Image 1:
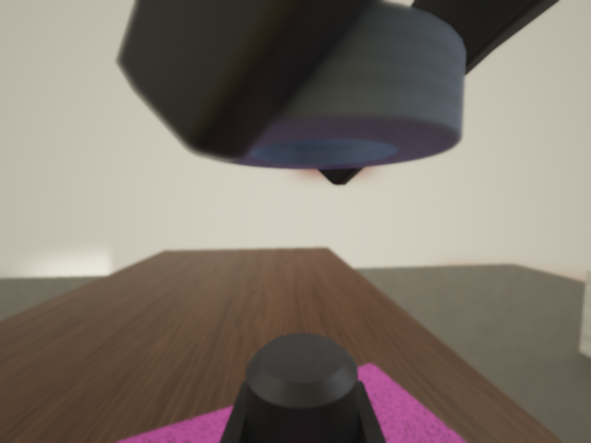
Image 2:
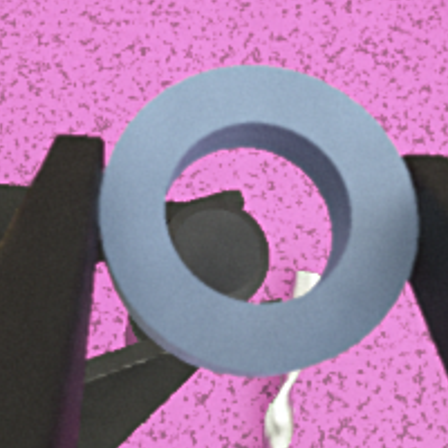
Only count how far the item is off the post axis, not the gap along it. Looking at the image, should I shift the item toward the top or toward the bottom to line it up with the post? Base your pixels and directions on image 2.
Shift it toward the top of the image.
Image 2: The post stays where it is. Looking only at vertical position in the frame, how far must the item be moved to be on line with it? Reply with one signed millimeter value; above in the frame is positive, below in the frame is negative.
+3 mm
